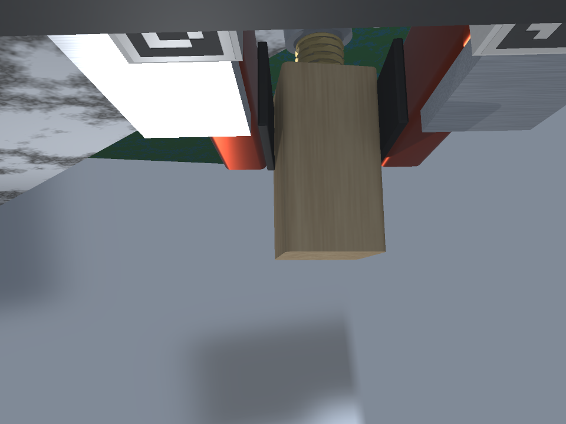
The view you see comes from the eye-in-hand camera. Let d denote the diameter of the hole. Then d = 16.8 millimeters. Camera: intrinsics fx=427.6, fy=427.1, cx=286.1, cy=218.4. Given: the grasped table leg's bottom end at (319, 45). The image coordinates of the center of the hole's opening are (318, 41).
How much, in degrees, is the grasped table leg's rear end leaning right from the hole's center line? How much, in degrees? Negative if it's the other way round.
-5
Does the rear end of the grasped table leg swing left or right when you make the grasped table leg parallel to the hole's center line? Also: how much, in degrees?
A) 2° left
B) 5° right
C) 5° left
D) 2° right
B
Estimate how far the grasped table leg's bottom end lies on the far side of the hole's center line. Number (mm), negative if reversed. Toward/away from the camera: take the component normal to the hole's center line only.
-0.1
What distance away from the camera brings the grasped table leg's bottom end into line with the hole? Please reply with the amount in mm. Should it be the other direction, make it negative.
0.1
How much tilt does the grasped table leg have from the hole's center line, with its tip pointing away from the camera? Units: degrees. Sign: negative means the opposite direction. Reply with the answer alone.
9
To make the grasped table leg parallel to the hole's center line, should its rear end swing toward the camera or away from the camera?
away
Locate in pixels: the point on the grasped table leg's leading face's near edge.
(317, 32)
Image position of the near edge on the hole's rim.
(317, 29)
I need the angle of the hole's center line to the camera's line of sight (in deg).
66°
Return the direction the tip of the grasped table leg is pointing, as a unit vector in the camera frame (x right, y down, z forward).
[-0.02, -0.98, 0.17]
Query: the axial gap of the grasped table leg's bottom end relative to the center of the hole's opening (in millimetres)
1.4 mm
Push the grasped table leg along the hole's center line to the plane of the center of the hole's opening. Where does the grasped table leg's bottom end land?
(318, 41)
